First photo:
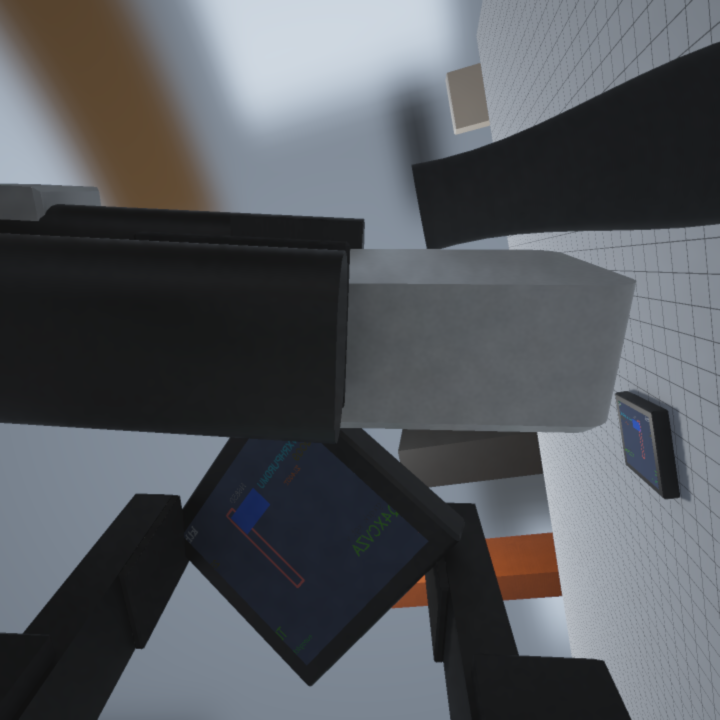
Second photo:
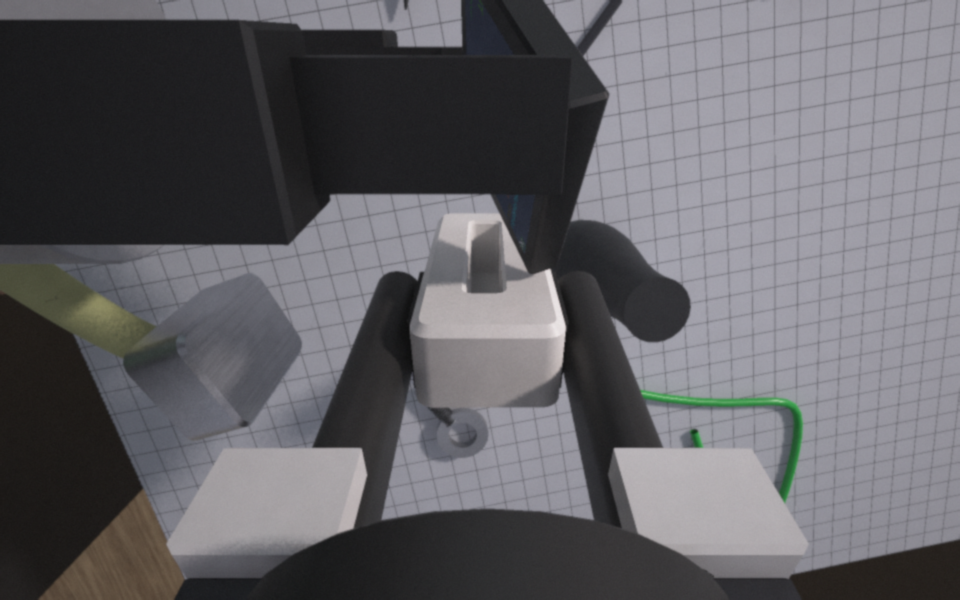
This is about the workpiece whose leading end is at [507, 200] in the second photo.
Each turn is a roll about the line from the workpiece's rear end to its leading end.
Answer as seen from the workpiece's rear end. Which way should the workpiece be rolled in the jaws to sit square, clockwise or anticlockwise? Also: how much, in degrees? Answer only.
Clockwise, 22°
